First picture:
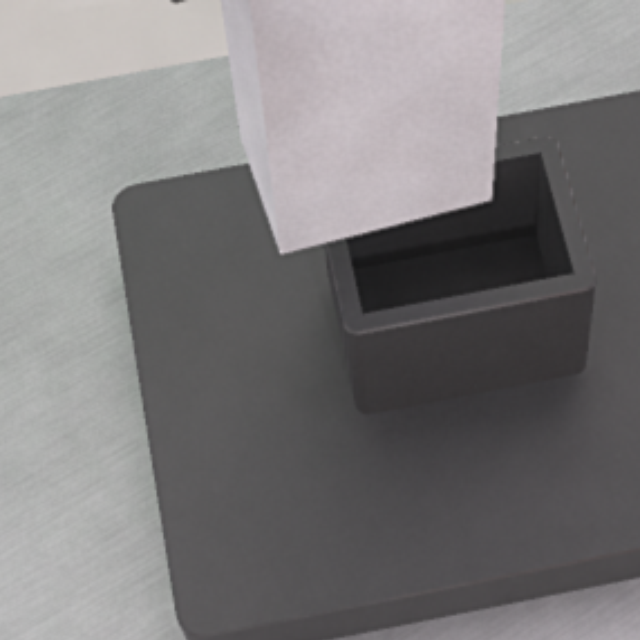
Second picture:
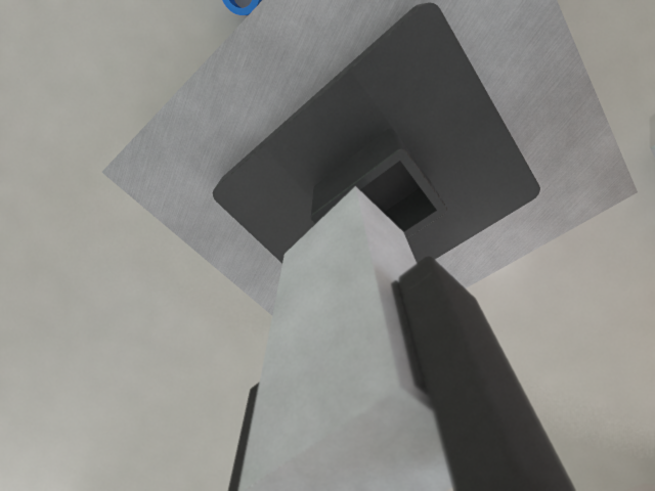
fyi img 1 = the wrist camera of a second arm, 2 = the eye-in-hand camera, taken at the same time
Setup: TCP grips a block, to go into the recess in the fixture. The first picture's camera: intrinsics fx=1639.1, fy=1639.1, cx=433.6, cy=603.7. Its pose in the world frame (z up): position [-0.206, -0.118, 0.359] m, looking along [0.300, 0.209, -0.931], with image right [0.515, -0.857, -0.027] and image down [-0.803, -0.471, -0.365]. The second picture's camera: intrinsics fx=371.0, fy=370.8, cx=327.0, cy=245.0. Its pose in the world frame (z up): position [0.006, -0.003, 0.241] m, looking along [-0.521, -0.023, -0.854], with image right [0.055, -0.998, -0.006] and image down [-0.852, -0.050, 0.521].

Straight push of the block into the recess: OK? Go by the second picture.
No. Tilt the block's rear end 3 degrees away from the camera, pivoting on its tip. Twist it 6 degrees clockwise, as seen from its rear end. Shift the block 15.3 mm right and 1.9 mm towards the camera. Then push it straight in.

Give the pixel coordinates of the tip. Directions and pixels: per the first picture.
(365, 168)

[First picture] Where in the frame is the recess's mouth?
(453, 231)

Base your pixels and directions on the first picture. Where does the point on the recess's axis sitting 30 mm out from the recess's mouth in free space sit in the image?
(450, 126)

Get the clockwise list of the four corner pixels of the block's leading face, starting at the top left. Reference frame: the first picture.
(240, 138), (445, 87), (491, 200), (280, 254)

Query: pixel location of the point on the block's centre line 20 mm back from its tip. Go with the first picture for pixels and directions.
(361, 89)

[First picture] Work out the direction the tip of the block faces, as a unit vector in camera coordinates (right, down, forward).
[-0.01, 0.41, 0.91]

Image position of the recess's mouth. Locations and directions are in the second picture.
(378, 214)

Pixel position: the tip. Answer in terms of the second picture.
(343, 243)

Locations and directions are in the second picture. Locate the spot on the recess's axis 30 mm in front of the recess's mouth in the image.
(388, 254)

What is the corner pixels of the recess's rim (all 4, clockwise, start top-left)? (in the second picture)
(320, 218), (400, 160), (437, 210), (360, 260)

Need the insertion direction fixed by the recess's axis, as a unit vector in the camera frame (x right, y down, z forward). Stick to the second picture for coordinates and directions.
[0.01, -0.52, 0.85]

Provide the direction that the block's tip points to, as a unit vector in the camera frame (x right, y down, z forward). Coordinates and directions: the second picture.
[-0.01, -0.47, 0.88]

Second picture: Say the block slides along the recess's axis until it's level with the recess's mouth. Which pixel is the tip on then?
(342, 224)

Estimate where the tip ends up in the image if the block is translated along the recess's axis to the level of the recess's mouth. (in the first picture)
(370, 219)

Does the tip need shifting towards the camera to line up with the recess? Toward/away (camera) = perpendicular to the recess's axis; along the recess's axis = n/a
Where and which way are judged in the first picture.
Yes

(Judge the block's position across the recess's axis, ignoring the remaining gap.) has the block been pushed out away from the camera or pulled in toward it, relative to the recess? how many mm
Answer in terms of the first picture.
pushed out away from the camera, 3.8 mm
